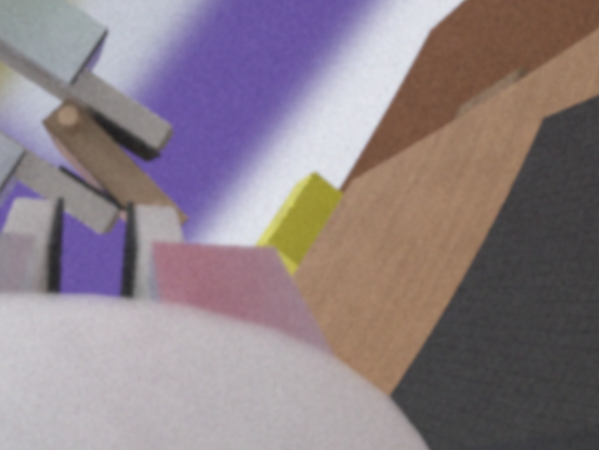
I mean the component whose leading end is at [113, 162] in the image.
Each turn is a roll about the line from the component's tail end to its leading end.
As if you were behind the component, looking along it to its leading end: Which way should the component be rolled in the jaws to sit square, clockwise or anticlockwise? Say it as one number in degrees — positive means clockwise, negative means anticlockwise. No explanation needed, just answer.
+14
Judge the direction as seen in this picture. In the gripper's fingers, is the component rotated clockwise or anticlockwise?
clockwise
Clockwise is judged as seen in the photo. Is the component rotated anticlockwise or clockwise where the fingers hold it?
clockwise
